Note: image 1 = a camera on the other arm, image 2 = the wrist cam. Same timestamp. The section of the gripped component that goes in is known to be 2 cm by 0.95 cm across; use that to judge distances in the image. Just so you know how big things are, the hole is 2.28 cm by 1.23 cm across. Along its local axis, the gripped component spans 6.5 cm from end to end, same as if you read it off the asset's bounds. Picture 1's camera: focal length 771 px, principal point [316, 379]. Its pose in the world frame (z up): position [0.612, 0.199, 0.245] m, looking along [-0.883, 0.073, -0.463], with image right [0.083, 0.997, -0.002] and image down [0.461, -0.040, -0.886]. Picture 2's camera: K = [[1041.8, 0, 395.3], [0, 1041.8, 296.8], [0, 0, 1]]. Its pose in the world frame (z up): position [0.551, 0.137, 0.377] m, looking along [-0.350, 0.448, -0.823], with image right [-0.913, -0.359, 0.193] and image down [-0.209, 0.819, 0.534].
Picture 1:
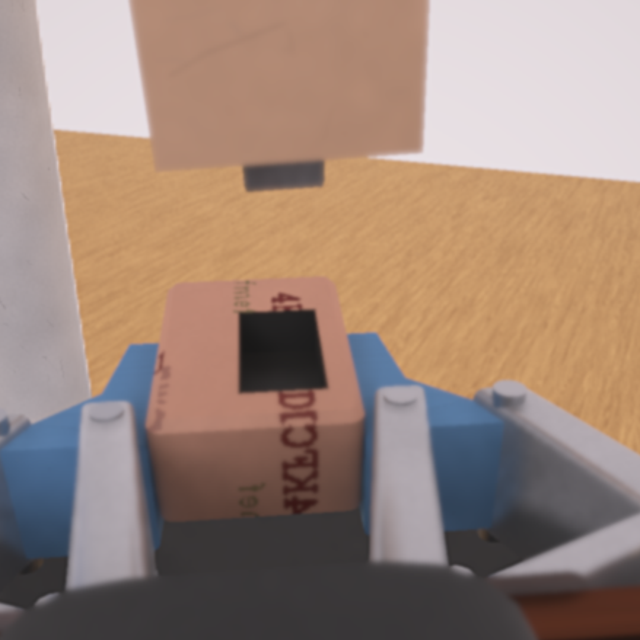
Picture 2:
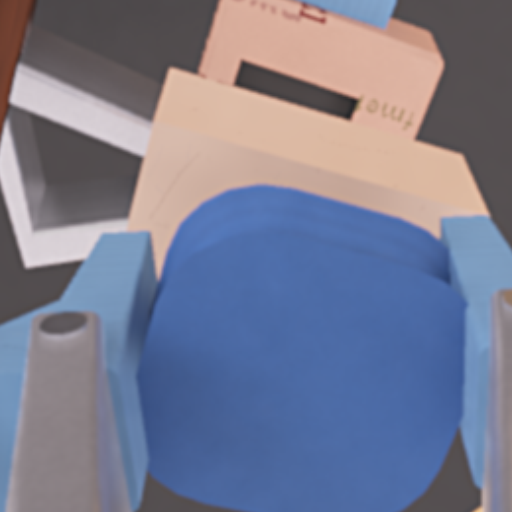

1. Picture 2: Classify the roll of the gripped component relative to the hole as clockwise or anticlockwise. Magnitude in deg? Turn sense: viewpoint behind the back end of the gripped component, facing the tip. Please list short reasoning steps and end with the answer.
Across its tip, its midline runs from [238, 156] to [350, 188]
Matched to the hole, that would run from [238, 155] to [349, 190]
So it's rolled about 2° anticlockwise
=> 2° anticlockwise

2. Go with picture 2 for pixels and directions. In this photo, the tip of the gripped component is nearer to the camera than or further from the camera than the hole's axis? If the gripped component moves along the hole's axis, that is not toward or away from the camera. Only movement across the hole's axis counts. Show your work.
Picture 2: tip at [295, 172], hole at [290, 109]
Picture 1: tip at [279, 163], hole at [280, 347]
Let g be the gap along the axis, d the offset away from picture 2's camera, and s the offset to the right in picture 2
s ≈ 0.5 mm
In picture 2 it looks 10.2 mm out along the axis: 0.33 g + 0.94 d = 10.2
In picture 1 it looks 23.9 mm out along the axis: 0.85 g + 0.19 d + 0.49 s = 23.9
Solving: g = 27.6 mm, d = 1.2 mm
=> further

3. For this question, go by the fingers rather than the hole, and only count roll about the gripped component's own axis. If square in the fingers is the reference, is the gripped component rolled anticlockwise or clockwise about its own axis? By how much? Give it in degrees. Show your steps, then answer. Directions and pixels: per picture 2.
Across its tip, its midline runs from [238, 156] to [350, 188]
Square in the fingers, that would run from [236, 175] to [353, 170]
So it's rolled about 20° clockwise
=> 20° clockwise

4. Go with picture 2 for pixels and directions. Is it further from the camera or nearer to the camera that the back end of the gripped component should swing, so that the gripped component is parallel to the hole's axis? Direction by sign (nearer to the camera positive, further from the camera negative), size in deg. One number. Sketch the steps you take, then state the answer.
Tip at [295, 172]
50 mm back along its center line: [302, 324]
If it were straight, that would be at [299, 333]
The difference has a component of 9.0 px nearer to the camera
At about 7.02 px/mm, that's 9.0 / 7.02 = 1.3 mm
Its back end leans asin(1.3 / 50) = 1° that way, so its tip points further from the camera
=> -1

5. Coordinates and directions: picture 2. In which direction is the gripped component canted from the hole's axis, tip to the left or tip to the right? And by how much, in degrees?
1° left

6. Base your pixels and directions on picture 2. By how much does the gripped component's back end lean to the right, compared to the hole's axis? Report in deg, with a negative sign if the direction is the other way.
1

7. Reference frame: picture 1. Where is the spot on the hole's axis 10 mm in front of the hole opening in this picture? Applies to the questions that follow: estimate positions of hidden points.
[277, 287]

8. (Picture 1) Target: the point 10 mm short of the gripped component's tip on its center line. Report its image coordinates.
[274, 83]

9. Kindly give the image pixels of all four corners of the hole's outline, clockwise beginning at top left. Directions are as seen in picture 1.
[238, 312], [315, 308], [328, 389], [238, 393]

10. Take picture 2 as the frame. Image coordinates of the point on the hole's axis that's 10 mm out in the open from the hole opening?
[291, 128]

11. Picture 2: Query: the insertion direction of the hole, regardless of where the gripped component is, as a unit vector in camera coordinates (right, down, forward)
[-0.09, -0.49, 0.86]

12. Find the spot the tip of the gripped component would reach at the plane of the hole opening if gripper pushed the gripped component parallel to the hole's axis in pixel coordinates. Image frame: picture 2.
[293, 114]

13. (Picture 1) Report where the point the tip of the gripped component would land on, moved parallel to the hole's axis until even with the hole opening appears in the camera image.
[285, 344]

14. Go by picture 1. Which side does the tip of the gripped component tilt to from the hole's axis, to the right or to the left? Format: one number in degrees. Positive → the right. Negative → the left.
2

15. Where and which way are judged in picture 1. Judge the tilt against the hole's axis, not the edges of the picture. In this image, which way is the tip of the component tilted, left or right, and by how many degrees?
Right, 2 degrees
